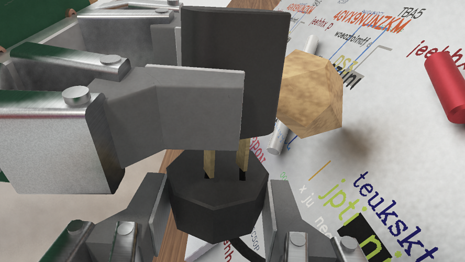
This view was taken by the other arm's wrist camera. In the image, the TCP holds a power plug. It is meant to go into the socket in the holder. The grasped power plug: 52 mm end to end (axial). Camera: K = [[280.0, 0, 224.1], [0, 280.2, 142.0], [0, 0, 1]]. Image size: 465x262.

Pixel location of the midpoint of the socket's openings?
(225, 173)
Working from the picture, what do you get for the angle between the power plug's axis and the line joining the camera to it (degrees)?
57
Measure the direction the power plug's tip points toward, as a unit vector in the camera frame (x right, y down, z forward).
[-0.05, 0.89, 0.46]
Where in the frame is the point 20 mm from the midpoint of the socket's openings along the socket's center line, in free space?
(227, 127)
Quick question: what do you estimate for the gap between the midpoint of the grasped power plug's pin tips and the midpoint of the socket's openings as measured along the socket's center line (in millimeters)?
4
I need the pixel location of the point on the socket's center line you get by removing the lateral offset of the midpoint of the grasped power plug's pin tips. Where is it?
(225, 165)
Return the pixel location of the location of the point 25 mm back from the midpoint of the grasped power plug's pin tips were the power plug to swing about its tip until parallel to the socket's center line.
(228, 108)
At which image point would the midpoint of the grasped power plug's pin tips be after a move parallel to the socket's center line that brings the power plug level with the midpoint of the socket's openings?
(224, 178)
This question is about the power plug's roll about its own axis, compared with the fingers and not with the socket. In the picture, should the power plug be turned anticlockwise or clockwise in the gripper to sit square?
clockwise
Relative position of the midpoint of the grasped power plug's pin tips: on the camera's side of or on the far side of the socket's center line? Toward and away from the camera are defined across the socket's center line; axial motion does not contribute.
Camera's side
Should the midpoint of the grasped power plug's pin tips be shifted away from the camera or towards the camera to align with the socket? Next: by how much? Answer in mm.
3 mm away
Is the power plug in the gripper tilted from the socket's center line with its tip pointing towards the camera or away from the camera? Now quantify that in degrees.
7° towards
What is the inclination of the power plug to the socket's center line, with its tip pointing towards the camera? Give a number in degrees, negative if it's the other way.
7
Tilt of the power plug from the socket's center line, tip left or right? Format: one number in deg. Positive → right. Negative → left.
-1
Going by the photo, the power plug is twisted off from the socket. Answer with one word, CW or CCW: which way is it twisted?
CCW
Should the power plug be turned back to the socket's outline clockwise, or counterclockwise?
clockwise
